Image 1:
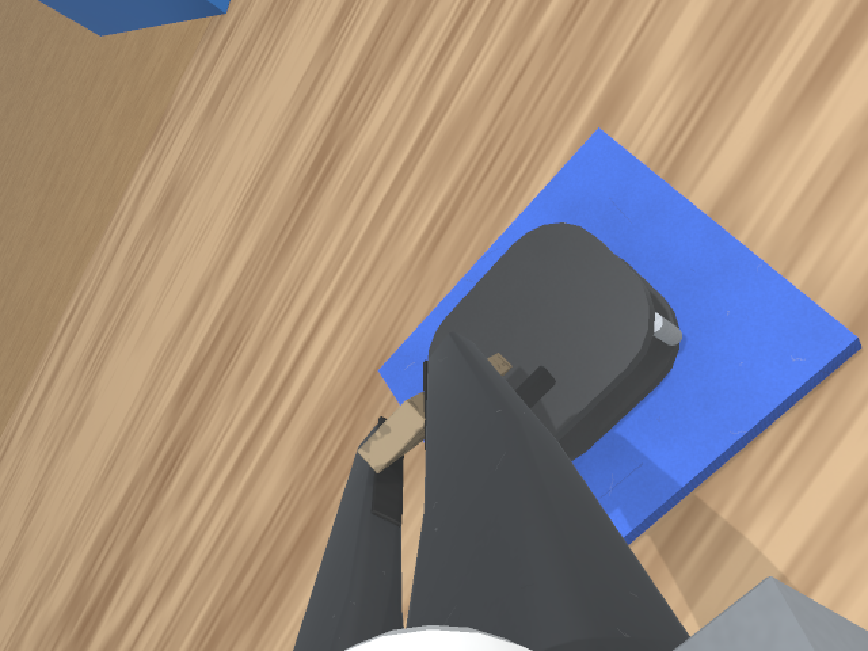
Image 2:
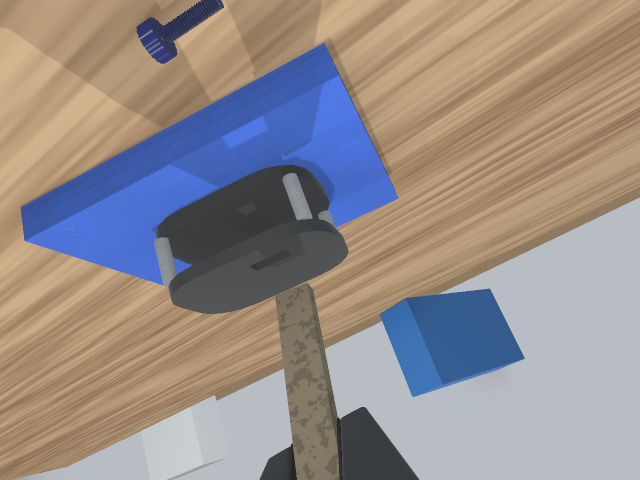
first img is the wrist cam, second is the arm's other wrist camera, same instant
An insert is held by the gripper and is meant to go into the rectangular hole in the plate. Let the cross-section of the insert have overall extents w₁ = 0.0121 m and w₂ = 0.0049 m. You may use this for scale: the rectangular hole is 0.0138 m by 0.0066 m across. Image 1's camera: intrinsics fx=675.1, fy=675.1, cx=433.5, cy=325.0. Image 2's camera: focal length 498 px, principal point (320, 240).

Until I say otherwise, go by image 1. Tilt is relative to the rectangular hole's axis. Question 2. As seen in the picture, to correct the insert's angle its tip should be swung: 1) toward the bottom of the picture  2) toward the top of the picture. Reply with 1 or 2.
1
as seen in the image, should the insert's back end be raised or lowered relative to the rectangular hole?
it should be raised.
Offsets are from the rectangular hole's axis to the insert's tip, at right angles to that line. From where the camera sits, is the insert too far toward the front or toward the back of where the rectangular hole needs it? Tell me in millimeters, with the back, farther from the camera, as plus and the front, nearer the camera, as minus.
+6 mm
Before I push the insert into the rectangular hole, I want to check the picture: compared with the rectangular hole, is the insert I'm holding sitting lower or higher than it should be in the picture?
higher
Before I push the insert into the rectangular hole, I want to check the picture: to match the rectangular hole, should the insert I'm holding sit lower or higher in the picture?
lower
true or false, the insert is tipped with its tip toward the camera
false
